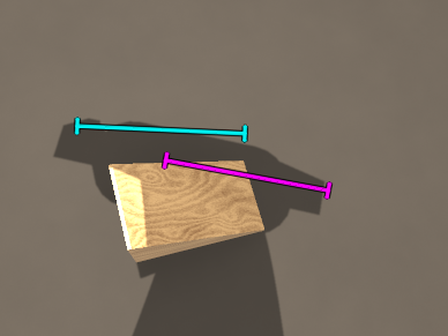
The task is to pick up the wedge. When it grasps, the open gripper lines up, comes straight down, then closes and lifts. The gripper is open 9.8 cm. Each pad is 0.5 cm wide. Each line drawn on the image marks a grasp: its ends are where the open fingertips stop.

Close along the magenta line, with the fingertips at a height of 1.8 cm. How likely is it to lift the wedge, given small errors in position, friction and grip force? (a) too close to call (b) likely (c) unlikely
c
